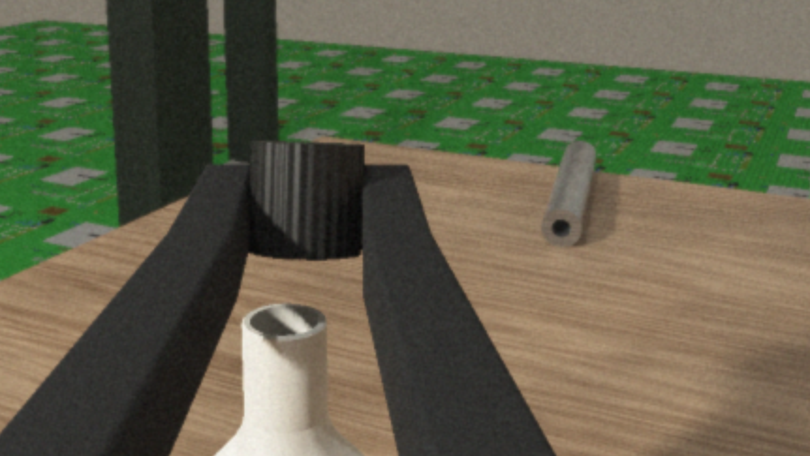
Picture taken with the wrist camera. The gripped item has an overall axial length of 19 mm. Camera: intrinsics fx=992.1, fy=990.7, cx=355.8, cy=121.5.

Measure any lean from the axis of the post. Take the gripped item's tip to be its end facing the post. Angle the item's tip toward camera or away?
away
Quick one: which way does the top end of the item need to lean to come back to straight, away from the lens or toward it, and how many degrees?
Toward the lens, 13.3°
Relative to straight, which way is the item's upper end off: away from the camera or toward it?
Its upper end is off away from the camera.
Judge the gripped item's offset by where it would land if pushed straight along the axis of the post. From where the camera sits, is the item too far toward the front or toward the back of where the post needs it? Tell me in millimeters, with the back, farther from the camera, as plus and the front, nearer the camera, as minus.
+4.4 mm
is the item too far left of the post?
no
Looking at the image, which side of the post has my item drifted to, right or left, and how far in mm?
Right, 3.6 mm
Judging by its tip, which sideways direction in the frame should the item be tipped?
Right
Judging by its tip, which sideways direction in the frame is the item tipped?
Left
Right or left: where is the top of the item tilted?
right
